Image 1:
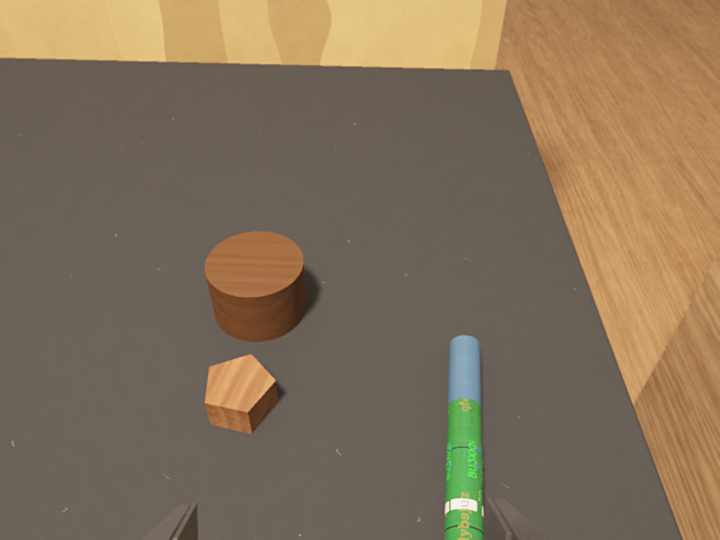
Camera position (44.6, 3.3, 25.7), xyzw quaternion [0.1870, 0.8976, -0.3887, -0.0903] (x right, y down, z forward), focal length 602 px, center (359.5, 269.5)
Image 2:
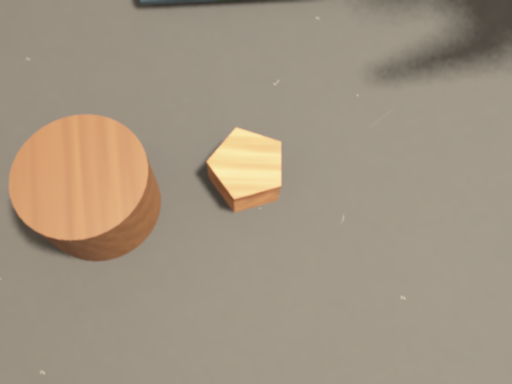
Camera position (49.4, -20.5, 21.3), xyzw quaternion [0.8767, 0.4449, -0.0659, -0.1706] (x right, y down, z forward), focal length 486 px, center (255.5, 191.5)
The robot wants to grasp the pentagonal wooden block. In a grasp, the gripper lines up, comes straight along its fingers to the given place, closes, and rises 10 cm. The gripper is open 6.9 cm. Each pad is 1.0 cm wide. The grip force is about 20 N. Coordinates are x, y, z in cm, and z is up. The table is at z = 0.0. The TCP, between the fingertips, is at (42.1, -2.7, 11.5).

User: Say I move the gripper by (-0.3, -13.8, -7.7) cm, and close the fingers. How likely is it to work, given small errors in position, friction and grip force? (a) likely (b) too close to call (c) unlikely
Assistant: c

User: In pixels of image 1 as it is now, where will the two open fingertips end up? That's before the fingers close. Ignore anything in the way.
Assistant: (165, 330) and (309, 329)

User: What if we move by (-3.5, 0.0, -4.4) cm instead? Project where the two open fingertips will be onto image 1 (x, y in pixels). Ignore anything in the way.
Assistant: (337, 539) and (561, 535)

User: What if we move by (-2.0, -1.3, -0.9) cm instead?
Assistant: (267, 464) and (517, 460)

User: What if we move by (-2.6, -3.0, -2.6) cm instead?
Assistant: (272, 440) and (491, 436)

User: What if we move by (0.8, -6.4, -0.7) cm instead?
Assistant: (128, 357) and (349, 355)

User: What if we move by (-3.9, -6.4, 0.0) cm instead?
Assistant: (270, 298) and (479, 297)

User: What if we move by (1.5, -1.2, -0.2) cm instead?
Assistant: (129, 505) and (408, 500)

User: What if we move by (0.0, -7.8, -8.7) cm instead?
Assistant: (190, 446) and (353, 444)

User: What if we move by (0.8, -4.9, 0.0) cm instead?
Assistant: (130, 377) and (370, 375)
